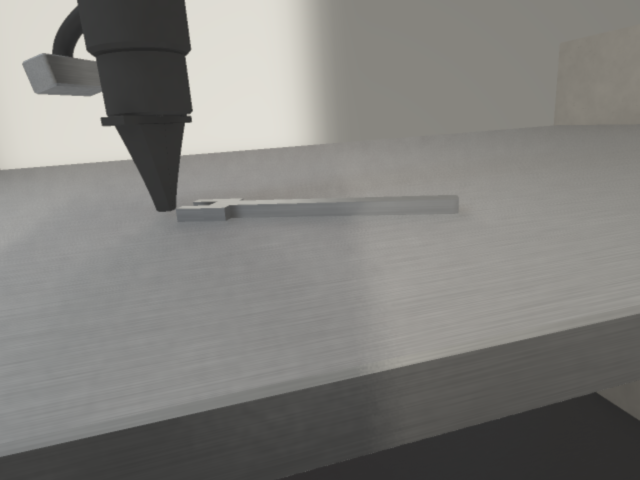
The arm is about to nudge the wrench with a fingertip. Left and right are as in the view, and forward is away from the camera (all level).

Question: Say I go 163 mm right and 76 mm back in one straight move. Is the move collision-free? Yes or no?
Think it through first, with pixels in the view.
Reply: Path of the gripper's tip: (166, 210) to (382, 218)
Height above the table: 4 mm to 4 mm
After 24 mm, a finger hits the wrench at (192, 205).
Answer: No
